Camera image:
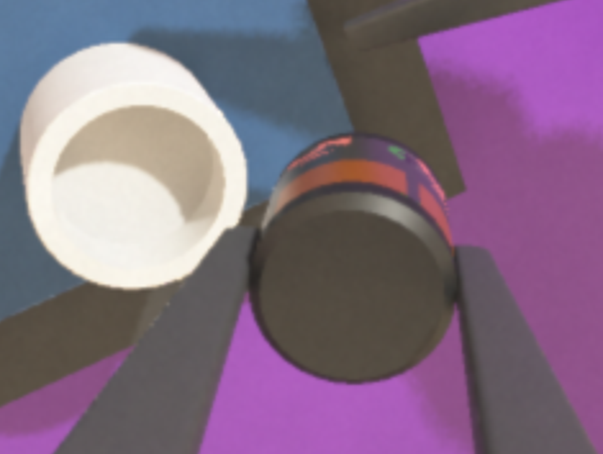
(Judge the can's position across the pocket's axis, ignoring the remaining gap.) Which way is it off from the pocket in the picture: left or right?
Right
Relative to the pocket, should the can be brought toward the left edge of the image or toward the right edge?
It should be brought toward the left edge.
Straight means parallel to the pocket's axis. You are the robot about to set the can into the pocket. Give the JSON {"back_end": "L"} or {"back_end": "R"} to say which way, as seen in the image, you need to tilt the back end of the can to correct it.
{"back_end": "R"}
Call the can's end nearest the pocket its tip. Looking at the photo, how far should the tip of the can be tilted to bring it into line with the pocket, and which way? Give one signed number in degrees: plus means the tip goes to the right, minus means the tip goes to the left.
-19.6°
